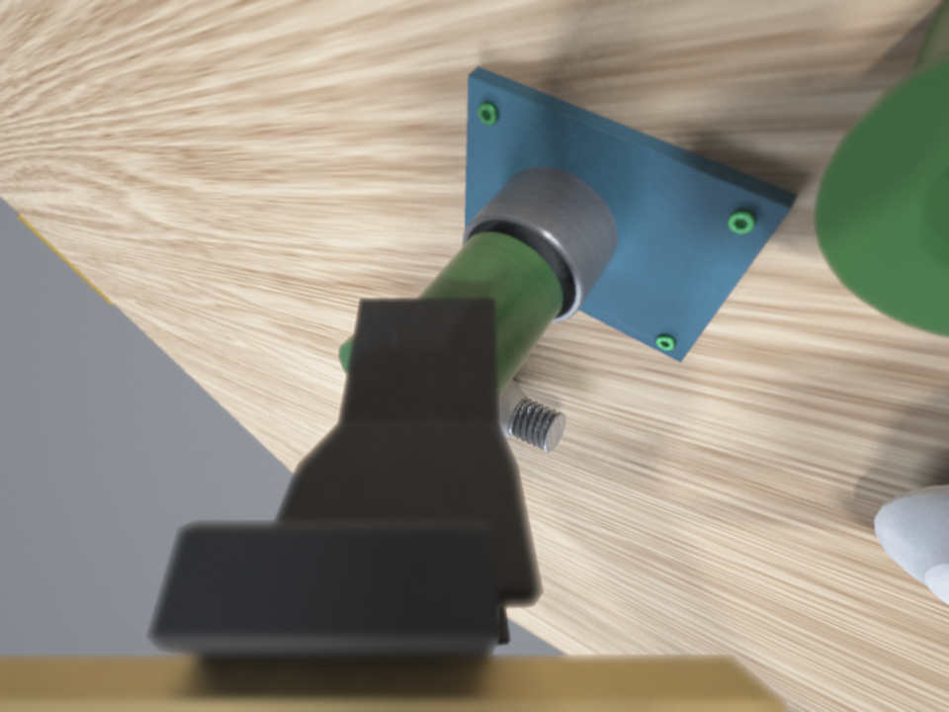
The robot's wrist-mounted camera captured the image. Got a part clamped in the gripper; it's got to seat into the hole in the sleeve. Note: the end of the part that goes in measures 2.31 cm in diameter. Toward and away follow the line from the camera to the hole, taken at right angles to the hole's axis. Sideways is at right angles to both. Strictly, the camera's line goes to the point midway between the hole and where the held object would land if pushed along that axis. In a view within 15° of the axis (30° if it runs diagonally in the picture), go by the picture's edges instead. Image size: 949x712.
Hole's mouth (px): [519, 273]
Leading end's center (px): [510, 280]
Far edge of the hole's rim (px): [497, 300]
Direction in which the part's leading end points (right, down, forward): [0.54, -0.71, 0.45]
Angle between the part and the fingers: 33°
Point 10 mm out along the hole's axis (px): [493, 305]
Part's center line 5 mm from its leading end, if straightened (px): [497, 296]
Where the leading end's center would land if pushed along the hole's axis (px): [521, 266]
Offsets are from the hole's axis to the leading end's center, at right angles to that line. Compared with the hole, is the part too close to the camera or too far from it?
Too close
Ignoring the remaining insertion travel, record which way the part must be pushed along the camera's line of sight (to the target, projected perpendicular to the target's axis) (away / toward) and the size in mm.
Away, 2 mm
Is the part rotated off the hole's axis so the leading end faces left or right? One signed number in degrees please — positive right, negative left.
0
